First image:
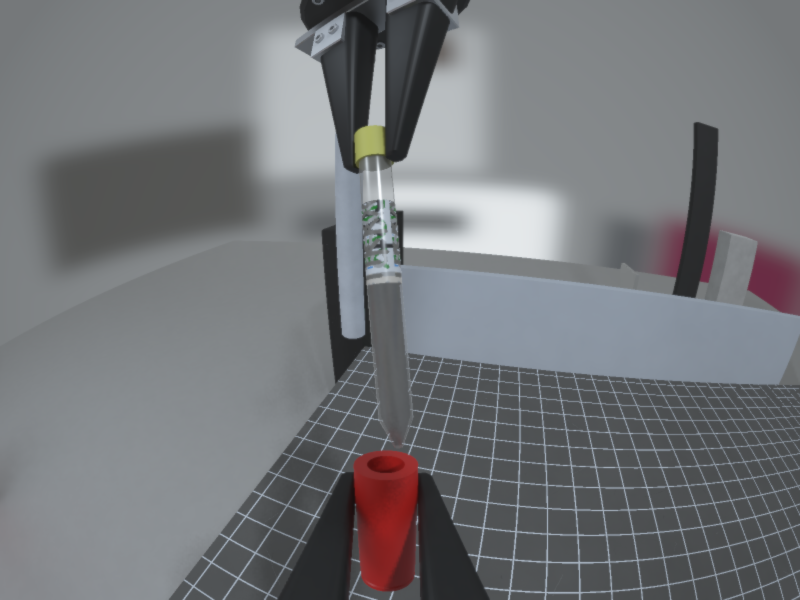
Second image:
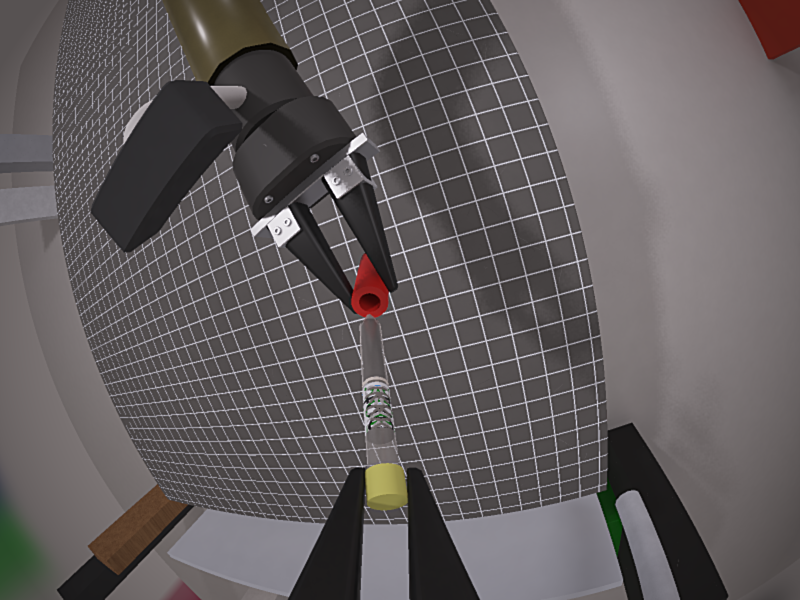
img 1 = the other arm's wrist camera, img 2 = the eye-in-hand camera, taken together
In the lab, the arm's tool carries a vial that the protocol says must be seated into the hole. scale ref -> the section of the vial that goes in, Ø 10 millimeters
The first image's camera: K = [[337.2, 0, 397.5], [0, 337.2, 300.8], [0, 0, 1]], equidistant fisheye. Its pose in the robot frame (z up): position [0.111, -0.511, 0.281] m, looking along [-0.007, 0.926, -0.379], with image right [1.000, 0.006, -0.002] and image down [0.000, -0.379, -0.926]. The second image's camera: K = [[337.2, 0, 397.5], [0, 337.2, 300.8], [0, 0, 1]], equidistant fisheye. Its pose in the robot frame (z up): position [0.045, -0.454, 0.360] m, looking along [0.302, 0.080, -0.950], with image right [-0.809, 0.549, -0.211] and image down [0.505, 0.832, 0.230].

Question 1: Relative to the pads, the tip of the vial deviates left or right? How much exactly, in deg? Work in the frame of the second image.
left, 6°

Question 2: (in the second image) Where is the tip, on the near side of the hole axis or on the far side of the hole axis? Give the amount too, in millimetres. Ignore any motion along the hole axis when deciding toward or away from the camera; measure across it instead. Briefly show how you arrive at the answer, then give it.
The second image: tip at (369, 316), hole at (369, 302)
The first image: tip at (398, 446), hole at (385, 464)
Let g be the gap along the axis, d the offset away from the second image's camera, and s the offset to the right in the second image
s ≈ 0.6 mm
In the second image it looks 6.7 mm out along the axis: 0.53 g + 0.85 d = 6.7
In the first image it looks 5.1 mm out along the axis: 0.88 g + 0.32 d + 0.35 s = 5.1
Solving: g = 3.5 mm, d = 5.7 mm
So: far side, 5.7 mm

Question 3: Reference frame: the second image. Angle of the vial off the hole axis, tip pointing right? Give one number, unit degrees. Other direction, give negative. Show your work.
Tip at (369, 316)
50 mm back along its center line: (375, 391)
If it were straight, that would be at (360, 390)
The difference has a component of 14.9 px right
At about 2.67 px/mm, that's 14.9 / 2.67 = 5.6 mm
Its rear end leans asin(5.6 / 50) = 6° that way, so its tip points left
So: -6
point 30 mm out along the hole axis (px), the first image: (384, 362)
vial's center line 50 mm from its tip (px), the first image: (383, 275)
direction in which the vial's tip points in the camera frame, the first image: [0.08, 0.99, -0.06]
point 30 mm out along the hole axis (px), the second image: (365, 340)
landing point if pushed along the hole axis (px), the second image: (369, 312)
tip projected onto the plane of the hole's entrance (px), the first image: (398, 457)

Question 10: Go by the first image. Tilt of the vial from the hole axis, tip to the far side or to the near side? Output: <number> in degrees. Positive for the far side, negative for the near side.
-4

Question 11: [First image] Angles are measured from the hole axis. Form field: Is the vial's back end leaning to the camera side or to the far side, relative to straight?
The back end leans 4° to the far side.
